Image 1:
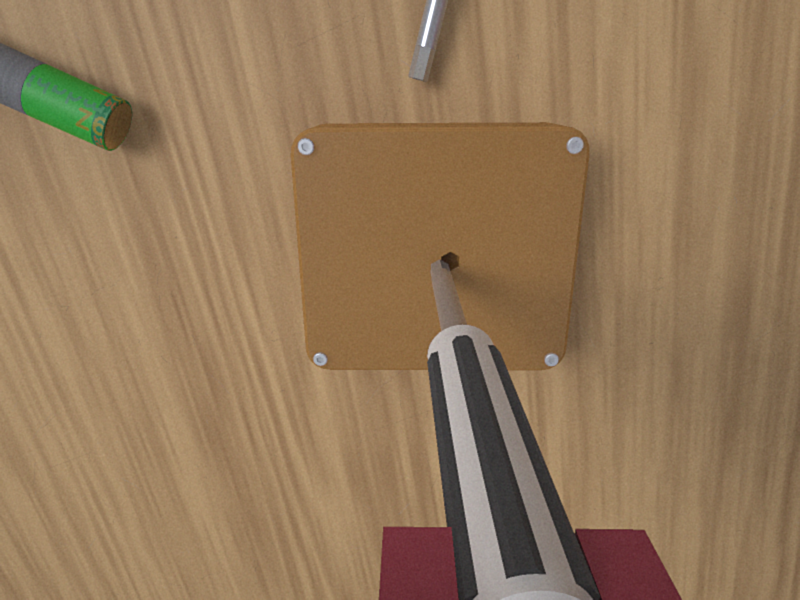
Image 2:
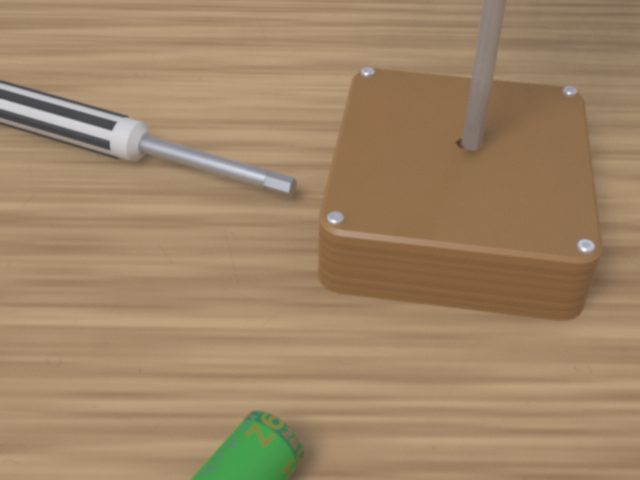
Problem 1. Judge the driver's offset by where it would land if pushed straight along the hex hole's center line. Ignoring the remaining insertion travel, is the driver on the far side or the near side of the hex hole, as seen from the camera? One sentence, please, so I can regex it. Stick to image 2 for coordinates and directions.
It is on the near side.
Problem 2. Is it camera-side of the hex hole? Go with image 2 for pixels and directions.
Yes.
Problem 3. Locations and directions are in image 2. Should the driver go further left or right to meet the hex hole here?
left
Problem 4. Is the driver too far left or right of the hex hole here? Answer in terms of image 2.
right
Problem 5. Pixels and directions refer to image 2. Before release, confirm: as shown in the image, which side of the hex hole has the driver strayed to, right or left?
Right
